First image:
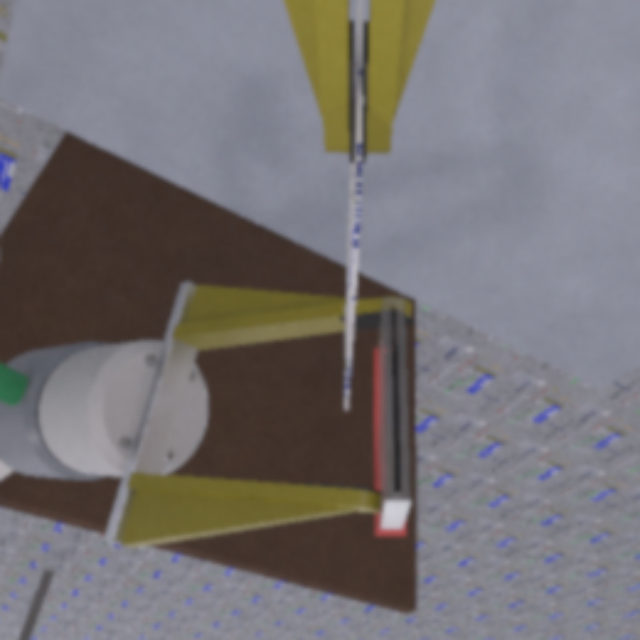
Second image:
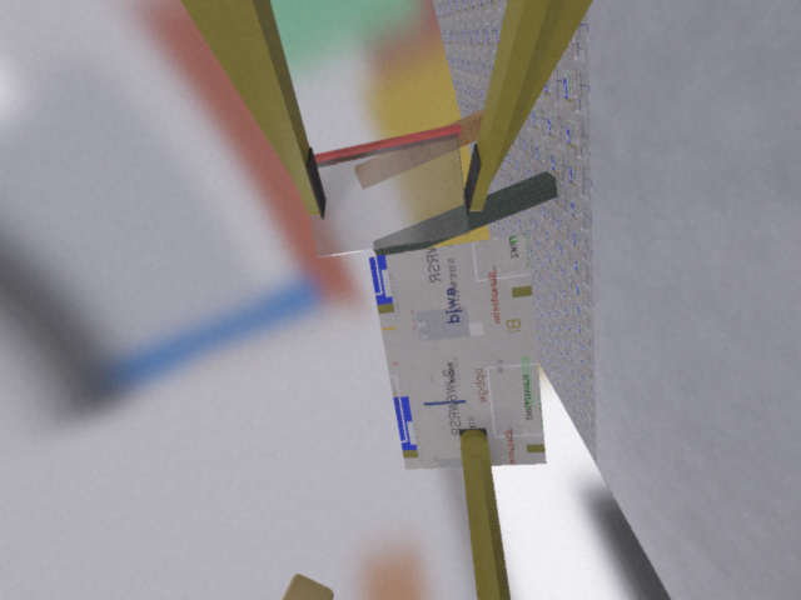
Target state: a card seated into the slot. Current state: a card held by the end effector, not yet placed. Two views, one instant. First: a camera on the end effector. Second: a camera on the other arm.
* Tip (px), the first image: (347,321)
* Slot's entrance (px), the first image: (395,391)
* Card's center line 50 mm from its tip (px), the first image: (353,211)
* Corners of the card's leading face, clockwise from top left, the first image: (347,247), (350,247), (347,405), (344,405)
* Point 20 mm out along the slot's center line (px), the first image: (400,360)
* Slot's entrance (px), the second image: (392,246)
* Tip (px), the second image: (444,246)
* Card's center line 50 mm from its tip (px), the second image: (462,381)
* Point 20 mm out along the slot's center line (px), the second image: (399,296)
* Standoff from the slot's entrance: 2.6 mm
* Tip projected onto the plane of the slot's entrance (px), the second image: (443,238)
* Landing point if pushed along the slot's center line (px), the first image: (347,325)

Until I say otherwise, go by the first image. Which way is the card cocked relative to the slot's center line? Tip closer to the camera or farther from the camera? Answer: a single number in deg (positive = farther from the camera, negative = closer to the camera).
0

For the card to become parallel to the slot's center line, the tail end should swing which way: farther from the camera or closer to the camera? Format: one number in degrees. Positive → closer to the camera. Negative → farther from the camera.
0

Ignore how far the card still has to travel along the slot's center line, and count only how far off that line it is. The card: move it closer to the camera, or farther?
Closer

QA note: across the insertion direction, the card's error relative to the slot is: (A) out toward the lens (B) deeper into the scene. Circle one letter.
B

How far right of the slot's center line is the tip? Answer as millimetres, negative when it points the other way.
-14.7
